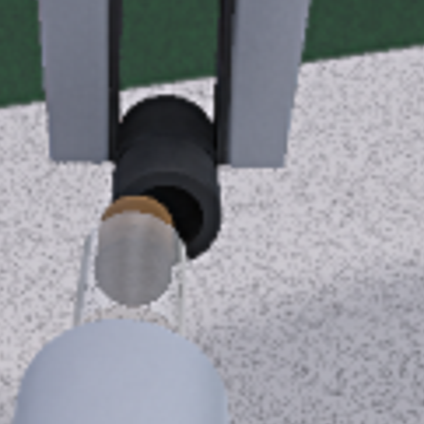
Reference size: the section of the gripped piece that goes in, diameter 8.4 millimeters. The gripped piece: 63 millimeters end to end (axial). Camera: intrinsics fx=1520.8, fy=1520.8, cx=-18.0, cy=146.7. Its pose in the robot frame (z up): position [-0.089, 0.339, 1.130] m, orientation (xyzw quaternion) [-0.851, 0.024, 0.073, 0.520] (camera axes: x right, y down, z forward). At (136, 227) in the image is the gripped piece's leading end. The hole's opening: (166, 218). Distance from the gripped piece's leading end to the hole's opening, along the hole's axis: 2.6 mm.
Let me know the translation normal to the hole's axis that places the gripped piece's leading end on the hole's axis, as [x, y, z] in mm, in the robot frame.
[3.3, -0.2, -0.5]
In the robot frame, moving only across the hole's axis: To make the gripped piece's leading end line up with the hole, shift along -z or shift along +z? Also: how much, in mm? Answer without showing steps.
1 mm -z
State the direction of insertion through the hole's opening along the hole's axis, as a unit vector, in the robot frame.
[0.06, 1.00, -0.06]
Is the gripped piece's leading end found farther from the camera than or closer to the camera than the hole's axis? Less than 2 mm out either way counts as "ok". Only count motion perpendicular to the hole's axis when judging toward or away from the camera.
ok
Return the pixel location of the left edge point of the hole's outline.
(128, 217)
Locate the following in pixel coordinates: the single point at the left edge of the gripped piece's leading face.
(101, 226)
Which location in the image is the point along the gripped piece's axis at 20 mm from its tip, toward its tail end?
(129, 313)
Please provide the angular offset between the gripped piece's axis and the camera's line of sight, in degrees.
26
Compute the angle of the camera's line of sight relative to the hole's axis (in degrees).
27
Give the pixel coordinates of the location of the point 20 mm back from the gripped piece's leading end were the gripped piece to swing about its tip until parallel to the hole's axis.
(133, 316)
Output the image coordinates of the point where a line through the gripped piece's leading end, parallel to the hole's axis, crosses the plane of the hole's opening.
(136, 216)
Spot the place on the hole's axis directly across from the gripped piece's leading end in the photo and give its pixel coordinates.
(166, 228)
